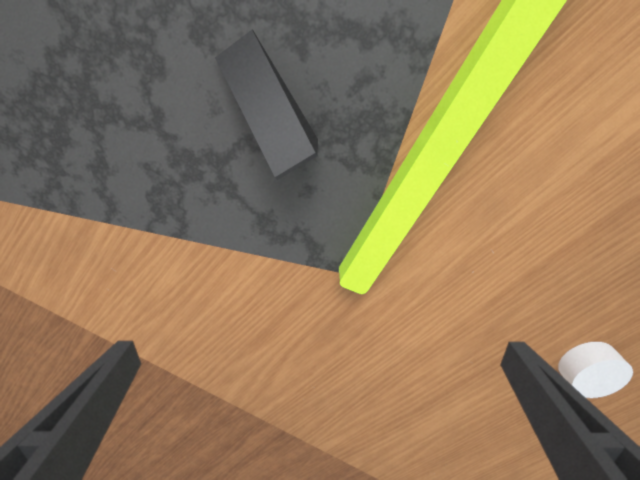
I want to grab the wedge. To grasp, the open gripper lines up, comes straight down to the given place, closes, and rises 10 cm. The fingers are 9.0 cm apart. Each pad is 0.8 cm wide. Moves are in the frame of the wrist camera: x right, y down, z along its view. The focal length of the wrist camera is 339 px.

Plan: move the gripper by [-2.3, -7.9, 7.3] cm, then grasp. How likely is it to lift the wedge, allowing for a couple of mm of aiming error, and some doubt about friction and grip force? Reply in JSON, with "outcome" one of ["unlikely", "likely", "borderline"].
{"outcome": "unlikely"}
